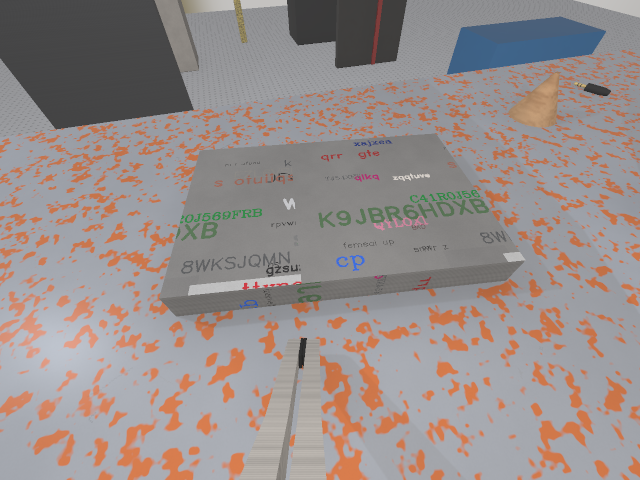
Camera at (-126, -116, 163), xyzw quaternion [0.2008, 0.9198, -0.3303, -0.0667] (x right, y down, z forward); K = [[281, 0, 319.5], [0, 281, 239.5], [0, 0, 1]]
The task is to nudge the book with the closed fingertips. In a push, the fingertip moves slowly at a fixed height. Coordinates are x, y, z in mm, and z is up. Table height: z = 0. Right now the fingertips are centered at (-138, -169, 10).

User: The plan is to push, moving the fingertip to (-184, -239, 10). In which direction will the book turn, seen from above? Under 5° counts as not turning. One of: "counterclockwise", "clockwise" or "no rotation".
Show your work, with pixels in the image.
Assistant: The push goes from (304, 343) to (325, 228).
In the image, it goes mostly up.
The center of mass is at (332, 206).
The push's line passes through the center of mass.
Pushing up, through the center of mass, slides it with almost no turn.
Answer: no rotation

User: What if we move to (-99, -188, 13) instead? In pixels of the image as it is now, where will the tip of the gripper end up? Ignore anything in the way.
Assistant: (221, 340)
